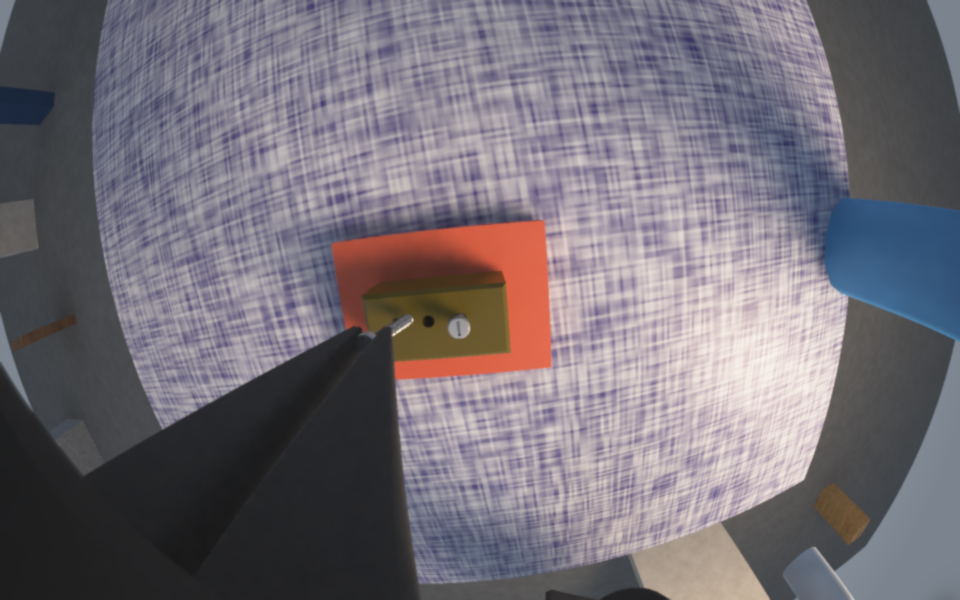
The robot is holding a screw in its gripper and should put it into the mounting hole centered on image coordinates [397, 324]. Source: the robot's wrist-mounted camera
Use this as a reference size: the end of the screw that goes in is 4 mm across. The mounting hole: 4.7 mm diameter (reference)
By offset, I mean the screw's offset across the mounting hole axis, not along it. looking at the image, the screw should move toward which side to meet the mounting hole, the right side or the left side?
the left side
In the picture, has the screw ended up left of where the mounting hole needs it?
No
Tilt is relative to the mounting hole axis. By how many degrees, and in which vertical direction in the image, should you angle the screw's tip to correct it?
1.8° up
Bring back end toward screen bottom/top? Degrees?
Toward screen bottom, 1.8°
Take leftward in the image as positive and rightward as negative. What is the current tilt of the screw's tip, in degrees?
-13.5°
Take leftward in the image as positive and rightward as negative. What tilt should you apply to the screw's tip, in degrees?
13.5°
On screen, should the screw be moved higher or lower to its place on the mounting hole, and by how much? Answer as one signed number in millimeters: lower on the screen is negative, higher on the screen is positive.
-3 mm
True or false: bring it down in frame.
True
